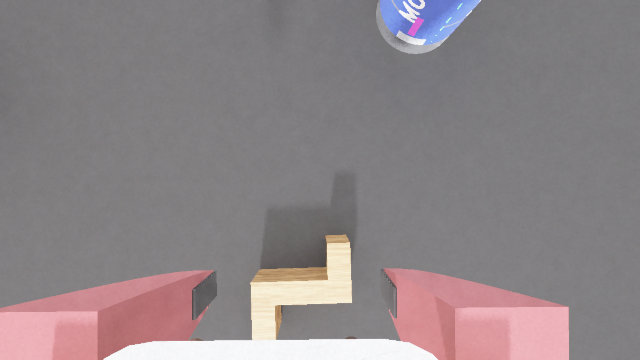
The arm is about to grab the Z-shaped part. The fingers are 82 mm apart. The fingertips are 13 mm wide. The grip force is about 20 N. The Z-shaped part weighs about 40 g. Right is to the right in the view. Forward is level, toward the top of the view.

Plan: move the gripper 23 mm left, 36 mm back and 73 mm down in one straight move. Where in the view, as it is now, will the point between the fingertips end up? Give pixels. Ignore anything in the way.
[276, 294]

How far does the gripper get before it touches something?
About 74 mm

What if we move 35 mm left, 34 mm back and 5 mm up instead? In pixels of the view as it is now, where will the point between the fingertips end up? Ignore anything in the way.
[224, 357]

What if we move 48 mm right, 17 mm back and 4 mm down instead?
[392, 311]
